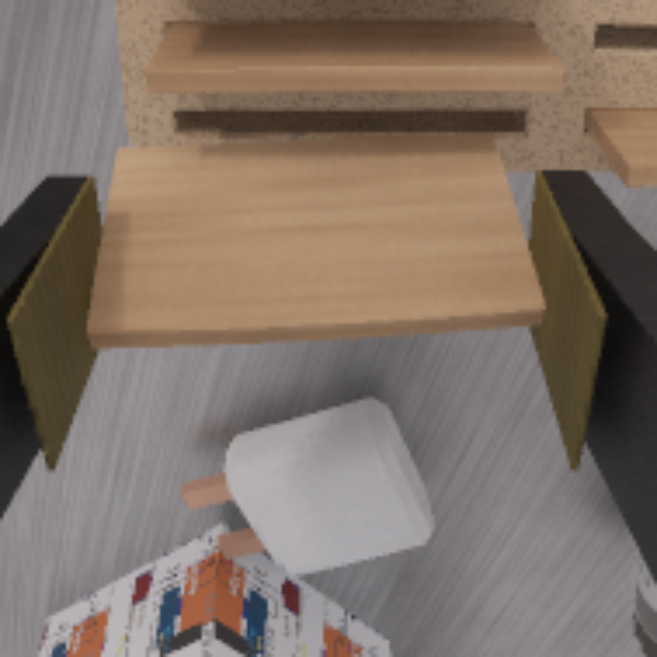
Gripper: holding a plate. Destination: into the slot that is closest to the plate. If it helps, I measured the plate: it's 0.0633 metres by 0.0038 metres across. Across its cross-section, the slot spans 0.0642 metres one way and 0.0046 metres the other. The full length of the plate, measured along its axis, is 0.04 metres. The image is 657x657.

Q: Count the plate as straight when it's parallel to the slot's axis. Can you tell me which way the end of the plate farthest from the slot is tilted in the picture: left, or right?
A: Right
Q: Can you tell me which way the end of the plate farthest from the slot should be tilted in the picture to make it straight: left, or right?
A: Left
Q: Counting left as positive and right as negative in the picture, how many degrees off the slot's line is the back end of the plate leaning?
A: -3°
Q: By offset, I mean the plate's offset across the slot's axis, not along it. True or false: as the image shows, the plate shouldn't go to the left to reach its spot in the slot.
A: True
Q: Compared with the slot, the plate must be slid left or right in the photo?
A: Right
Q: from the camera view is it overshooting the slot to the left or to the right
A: to the left
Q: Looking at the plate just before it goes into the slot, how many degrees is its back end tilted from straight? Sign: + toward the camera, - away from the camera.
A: -16°
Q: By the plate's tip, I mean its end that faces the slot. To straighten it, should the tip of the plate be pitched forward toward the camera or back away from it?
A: The tip should be pitched back away from the camera.
